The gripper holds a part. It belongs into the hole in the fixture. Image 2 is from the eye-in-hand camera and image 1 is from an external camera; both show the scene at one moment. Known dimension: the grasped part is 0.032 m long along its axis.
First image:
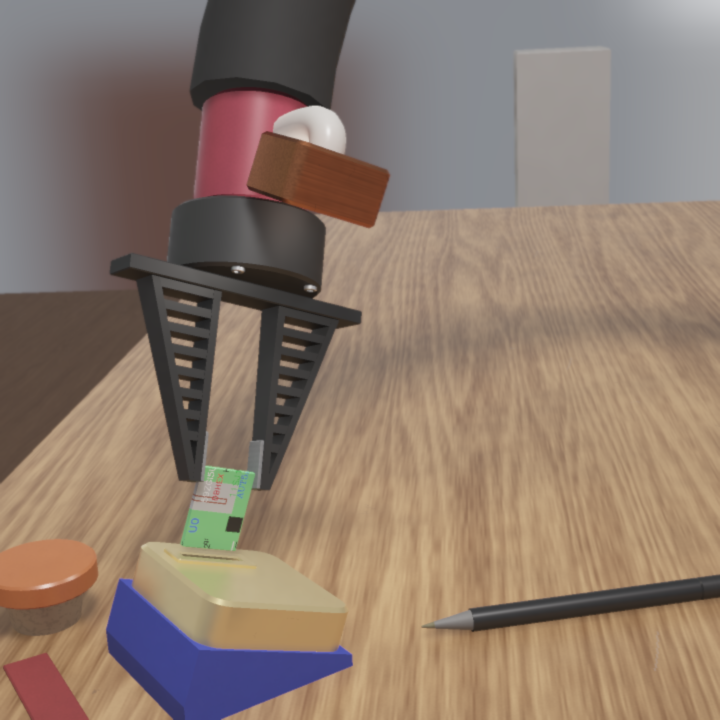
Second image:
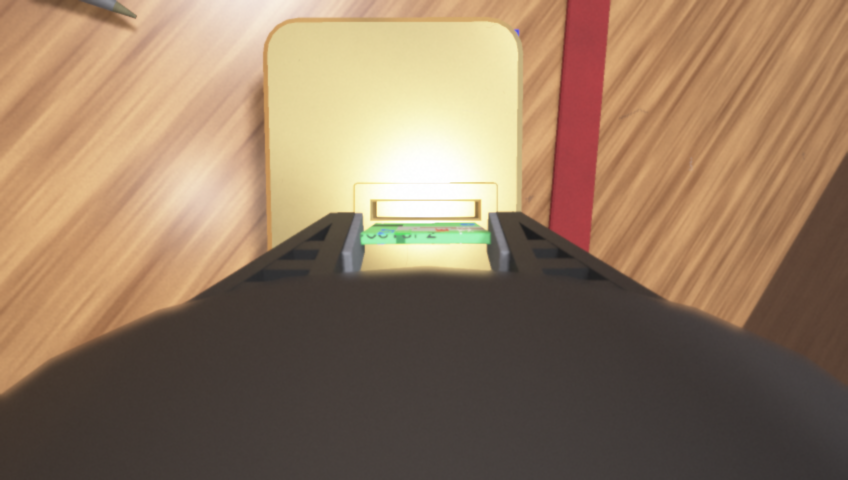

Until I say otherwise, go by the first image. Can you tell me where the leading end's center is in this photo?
(208, 548)
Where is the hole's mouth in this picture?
(211, 556)
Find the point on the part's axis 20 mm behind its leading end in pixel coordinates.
(220, 498)
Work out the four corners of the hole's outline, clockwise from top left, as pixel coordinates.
(179, 552), (237, 557), (242, 560), (184, 555)
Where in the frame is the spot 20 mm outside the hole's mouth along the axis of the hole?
(224, 507)
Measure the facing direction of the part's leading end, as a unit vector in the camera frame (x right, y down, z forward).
[-0.25, 0.97, 0.05]
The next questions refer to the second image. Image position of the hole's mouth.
(425, 210)
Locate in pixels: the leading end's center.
(425, 226)
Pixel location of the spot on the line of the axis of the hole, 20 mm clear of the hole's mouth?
(425, 212)
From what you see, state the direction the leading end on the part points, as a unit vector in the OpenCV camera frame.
[0.00, -0.09, 1.00]
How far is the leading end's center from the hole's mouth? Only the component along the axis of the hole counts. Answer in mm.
2.0 mm
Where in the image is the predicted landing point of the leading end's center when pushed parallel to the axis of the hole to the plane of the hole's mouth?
(425, 226)
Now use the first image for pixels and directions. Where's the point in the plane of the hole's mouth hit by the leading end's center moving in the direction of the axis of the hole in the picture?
(206, 552)
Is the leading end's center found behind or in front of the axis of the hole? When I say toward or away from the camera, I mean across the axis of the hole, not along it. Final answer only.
Behind
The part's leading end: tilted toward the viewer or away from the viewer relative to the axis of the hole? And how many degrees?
1° toward
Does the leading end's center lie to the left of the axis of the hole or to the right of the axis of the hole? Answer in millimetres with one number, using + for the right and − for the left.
-2.0
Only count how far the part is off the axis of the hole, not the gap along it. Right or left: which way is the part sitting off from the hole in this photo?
left
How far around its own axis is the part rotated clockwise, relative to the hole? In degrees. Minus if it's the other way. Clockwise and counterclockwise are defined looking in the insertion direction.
0
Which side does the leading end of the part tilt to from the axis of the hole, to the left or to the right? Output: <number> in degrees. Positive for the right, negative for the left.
1
